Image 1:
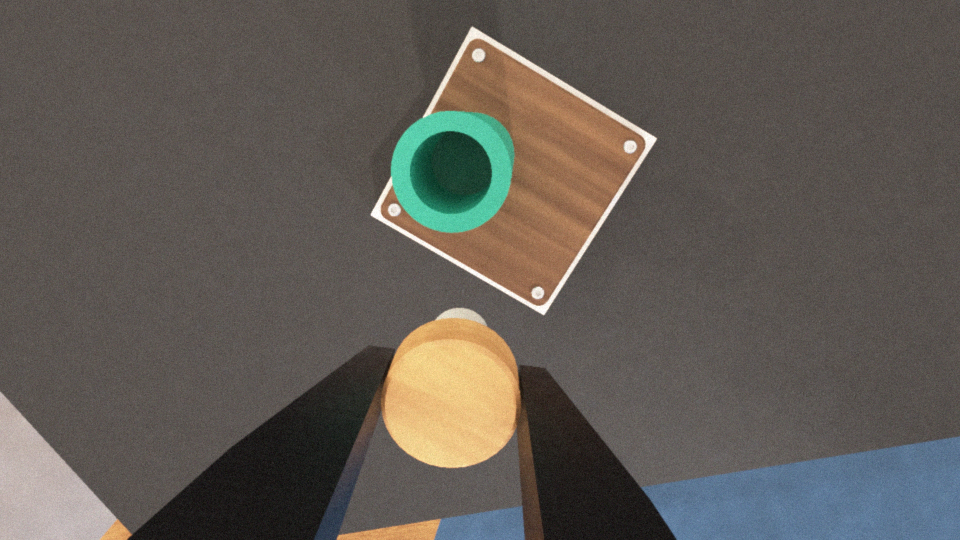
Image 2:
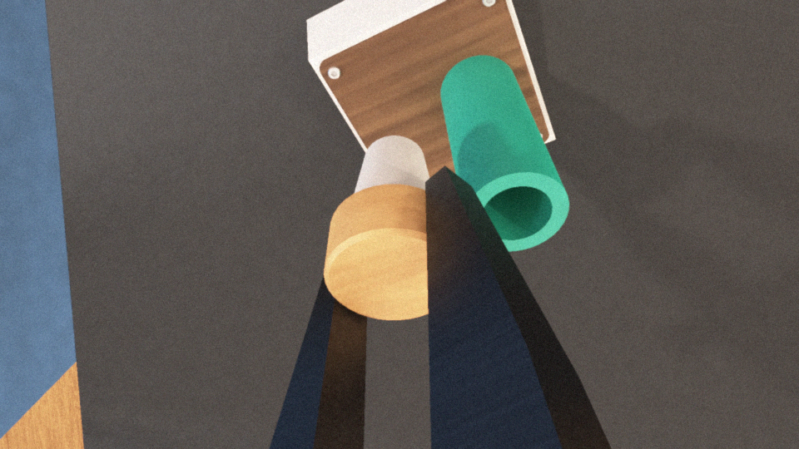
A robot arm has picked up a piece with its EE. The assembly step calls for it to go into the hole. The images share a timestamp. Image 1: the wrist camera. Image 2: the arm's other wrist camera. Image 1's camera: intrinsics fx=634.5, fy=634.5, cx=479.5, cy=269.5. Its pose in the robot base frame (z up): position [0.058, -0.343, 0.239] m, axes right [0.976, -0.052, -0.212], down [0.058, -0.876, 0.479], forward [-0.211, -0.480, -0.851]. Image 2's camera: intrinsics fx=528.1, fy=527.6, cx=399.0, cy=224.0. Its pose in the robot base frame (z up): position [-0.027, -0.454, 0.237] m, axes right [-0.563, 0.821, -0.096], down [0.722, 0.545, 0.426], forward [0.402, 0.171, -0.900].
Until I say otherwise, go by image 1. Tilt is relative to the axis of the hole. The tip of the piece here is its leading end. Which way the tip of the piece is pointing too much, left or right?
It points too much to the left.
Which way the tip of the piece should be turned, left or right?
It should be turned to the right.
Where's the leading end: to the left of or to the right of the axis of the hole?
right
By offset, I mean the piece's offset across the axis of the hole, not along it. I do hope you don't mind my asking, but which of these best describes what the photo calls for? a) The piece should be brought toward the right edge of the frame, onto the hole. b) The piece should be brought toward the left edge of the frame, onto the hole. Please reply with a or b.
b
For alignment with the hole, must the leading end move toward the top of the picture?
yes
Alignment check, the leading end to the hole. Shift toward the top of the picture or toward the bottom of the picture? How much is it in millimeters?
43.1 mm up
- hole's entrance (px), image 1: (450, 173)
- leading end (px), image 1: (459, 336)
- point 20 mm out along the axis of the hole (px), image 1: (441, 180)
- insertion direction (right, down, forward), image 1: [0.06, -0.24, 0.97]
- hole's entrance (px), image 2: (516, 214)
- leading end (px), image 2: (394, 160)
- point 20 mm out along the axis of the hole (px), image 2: (531, 261)
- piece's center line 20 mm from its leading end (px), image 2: (393, 210)
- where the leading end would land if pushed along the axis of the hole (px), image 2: (394, 153)
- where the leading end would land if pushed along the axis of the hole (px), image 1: (461, 332)
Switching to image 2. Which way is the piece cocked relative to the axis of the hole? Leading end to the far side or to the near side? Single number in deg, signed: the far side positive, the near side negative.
-1
